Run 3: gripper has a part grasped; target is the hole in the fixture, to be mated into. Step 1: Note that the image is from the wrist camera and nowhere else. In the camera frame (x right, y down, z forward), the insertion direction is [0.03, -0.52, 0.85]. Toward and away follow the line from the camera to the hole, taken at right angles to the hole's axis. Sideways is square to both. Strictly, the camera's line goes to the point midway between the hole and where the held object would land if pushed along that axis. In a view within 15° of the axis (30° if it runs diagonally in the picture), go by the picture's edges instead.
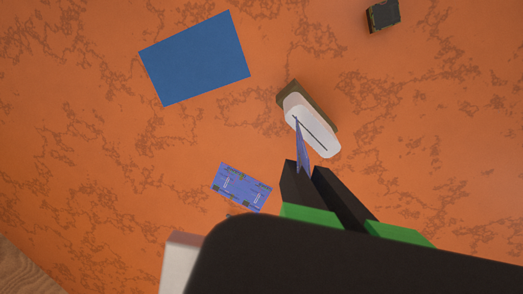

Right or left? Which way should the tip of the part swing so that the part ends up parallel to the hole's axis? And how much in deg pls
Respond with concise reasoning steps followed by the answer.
Tip at [303, 139]
30 mm back along its center line: [304, 160]
If it were straight, that would be at [307, 157]
The difference has a component of 4.1 px left
At about 1.21 px/mm, that's 4.1 / 1.21 = 3.4 mm
Its tail end leans asin(3.4 / 30) = 7° that way, so its tip points right
=> left, 7°

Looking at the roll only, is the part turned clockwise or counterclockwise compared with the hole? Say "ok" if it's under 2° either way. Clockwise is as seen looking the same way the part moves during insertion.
clockwise

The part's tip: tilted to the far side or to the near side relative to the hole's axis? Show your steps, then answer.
Tip at [303, 139]
30 mm back along its center line: [304, 160]
If it were straight, that would be at [307, 157]
The difference has a component of 2.9 px to the far side
At about 0.97 px/mm, that's 2.9 / 0.97 = 3.0 mm
Its tail end leans asin(3.0 / 30) = 6° that way, so its tip points to the near side
=> near side

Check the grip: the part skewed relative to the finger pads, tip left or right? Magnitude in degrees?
0°

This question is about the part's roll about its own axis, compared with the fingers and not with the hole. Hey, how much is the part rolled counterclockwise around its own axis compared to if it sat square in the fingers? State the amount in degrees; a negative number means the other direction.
31
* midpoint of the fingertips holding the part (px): [303, 175]
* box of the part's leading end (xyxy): [295, 117, 309, 159]
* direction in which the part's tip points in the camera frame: [0.11, -0.63, 0.77]
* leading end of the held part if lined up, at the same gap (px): [311, 137]
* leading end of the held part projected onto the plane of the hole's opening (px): [301, 135]
